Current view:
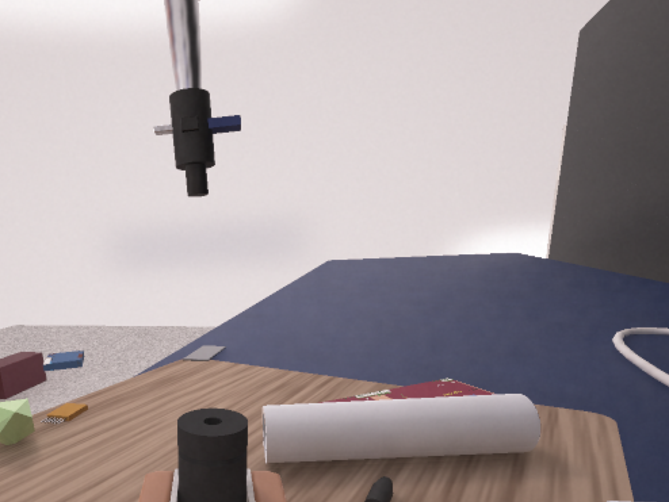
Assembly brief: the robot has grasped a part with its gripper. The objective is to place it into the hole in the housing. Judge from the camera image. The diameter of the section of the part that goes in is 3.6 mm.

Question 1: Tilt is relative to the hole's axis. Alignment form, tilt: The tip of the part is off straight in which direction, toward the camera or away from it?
The tip is off straight by 4° toward the camera.
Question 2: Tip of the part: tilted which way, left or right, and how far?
5° to the right
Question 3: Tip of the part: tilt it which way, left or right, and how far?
5° to the left
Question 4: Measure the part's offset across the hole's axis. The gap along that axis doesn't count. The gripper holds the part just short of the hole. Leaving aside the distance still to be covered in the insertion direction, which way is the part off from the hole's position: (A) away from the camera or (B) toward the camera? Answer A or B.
B
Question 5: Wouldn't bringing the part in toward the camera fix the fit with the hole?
No
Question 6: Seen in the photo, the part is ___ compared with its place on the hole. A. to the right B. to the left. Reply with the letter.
B
